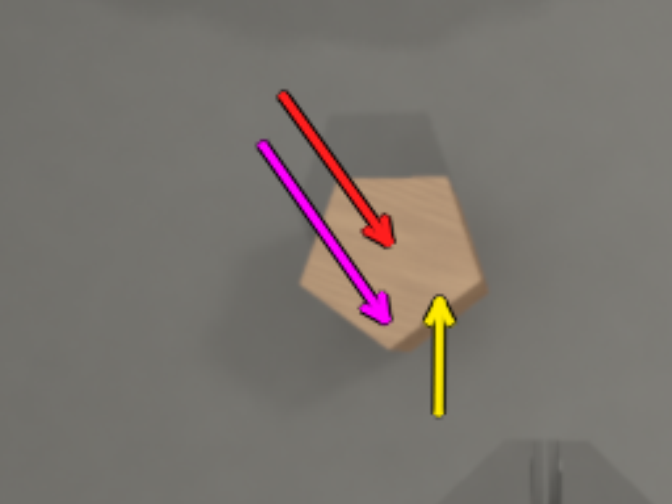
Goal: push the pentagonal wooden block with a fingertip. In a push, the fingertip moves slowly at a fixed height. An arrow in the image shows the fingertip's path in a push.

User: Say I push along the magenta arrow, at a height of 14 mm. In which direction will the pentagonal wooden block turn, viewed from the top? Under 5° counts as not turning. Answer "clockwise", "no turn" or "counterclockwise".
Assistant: counterclockwise
